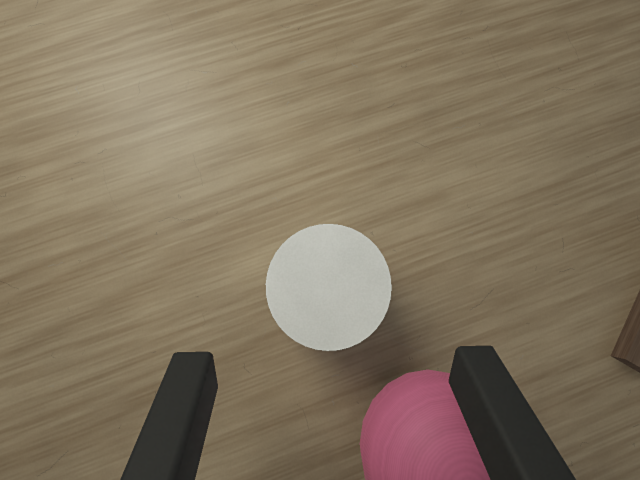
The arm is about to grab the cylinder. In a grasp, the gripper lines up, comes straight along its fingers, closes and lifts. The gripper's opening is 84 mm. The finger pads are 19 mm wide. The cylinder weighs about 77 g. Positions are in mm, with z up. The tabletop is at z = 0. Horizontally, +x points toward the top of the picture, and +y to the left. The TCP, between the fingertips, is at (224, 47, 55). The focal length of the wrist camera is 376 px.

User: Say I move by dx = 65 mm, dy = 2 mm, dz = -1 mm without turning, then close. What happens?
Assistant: The fingers miss it, and close on air.

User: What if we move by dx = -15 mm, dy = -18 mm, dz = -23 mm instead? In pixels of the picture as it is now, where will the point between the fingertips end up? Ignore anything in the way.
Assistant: (374, 392)

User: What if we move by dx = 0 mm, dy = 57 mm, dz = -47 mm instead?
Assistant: (208, 347)
